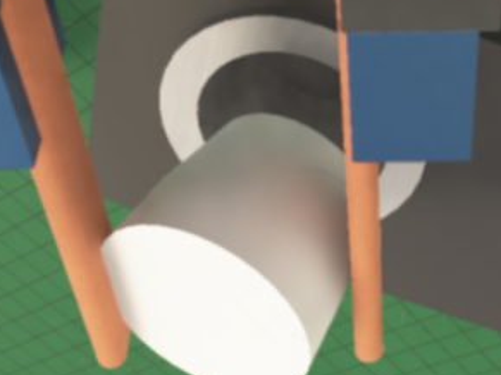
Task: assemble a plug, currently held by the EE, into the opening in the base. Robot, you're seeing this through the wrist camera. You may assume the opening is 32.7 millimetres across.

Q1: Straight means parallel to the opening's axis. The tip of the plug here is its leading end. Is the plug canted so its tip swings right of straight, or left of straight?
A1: Right
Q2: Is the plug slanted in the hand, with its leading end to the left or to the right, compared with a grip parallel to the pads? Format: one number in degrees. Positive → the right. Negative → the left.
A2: +24.0
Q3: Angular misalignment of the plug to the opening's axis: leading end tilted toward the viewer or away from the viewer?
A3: Toward
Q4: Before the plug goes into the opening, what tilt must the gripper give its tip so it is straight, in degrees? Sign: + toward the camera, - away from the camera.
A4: -4.2°
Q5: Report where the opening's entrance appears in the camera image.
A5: (292, 134)
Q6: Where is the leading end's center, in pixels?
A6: (291, 185)
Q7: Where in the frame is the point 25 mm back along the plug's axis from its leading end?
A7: (217, 294)
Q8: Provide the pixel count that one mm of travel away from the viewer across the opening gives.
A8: 4.4
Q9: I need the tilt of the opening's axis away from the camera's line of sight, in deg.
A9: 43.1°
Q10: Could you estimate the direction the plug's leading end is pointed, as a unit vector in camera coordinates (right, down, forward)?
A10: [0.38, -0.74, 0.55]
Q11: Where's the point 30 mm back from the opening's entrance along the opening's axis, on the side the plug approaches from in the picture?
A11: (246, 264)
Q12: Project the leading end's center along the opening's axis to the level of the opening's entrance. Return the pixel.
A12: (308, 135)
